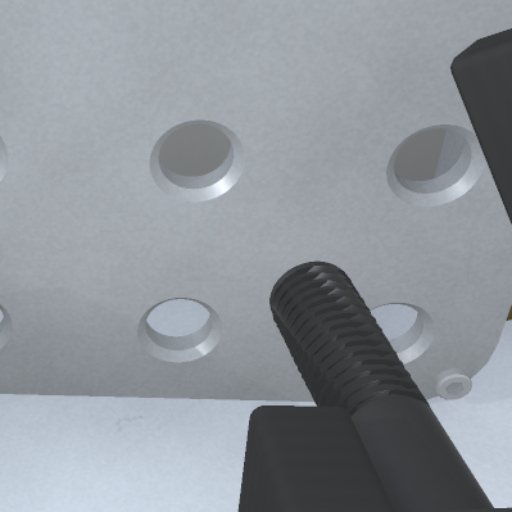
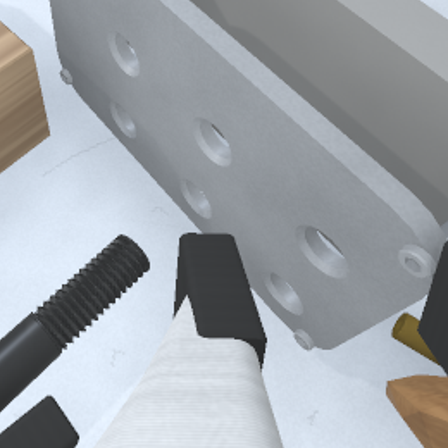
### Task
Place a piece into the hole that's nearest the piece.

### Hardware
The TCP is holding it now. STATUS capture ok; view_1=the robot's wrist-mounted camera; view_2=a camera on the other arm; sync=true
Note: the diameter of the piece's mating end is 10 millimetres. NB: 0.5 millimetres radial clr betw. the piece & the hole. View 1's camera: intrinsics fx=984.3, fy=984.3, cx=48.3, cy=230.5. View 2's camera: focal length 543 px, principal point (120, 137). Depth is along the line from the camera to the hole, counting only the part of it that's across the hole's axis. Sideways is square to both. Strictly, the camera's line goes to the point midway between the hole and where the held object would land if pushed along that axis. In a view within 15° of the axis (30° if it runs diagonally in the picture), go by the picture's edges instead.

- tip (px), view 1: (309, 294)
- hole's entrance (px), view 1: (196, 162)
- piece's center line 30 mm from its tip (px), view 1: (410, 477)
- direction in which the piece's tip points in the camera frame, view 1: [-0.08, -0.50, 0.86]
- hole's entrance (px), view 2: (211, 142)
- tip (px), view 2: (134, 251)
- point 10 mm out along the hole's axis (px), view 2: (179, 164)
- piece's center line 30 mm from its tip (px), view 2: (22, 355)
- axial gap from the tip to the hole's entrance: 31.4 mm
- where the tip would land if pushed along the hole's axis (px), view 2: (241, 171)
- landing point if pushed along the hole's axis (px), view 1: (268, 160)
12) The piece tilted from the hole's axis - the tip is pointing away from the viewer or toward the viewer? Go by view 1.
away
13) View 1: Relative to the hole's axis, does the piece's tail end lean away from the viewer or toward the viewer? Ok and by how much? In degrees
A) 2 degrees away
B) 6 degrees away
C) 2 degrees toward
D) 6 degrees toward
C
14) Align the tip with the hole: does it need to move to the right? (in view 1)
no
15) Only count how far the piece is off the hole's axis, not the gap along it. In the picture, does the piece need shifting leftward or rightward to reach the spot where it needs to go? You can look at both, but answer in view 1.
It needs shifting leftward.
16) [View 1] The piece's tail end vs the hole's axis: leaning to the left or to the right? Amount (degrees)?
right, 7 degrees
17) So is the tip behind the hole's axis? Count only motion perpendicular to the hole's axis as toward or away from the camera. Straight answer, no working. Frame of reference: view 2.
no
